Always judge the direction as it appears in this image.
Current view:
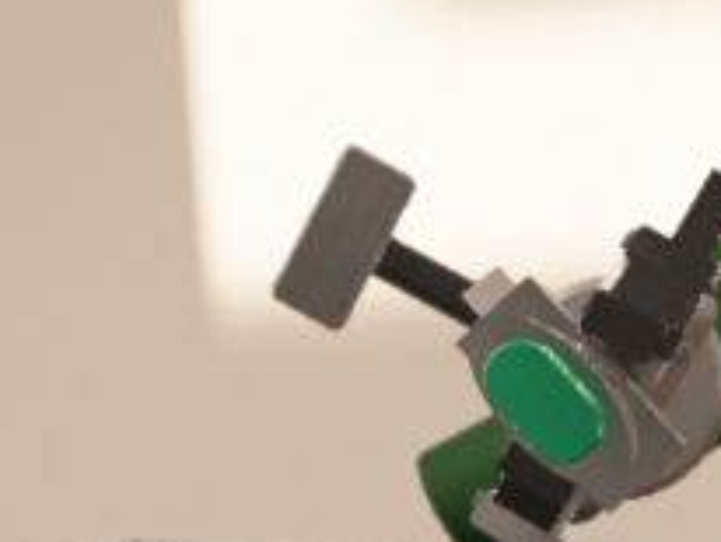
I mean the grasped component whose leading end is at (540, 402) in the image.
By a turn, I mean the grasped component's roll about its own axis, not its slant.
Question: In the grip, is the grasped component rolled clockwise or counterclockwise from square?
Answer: clockwise
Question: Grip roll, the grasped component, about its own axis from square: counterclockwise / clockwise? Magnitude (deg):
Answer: clockwise, 18°
